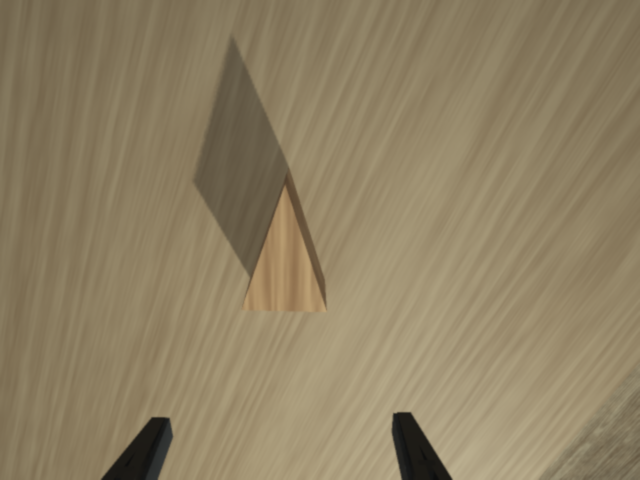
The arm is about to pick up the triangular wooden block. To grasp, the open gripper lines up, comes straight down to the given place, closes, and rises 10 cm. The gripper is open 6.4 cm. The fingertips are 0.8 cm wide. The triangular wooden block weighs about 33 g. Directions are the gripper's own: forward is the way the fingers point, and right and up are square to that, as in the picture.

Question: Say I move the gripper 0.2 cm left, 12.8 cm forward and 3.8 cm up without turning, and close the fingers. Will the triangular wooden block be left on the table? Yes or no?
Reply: No

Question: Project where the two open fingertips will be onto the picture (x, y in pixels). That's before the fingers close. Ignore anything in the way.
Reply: [229, 181] and [350, 180]

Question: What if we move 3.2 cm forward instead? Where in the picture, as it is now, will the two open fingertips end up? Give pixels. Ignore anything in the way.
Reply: [198, 356] and [376, 353]
